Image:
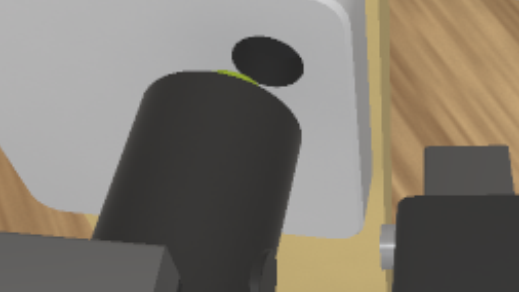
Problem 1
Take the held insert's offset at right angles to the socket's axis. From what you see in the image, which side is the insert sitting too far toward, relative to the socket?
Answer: The left
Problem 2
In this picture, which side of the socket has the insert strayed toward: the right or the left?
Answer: It has strayed toward the left.
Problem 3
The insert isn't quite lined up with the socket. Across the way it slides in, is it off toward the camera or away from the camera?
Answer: away
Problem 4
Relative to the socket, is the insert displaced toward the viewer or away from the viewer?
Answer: Away from the viewer
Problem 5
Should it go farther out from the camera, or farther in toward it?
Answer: Farther in toward the camera, 1.4 mm.
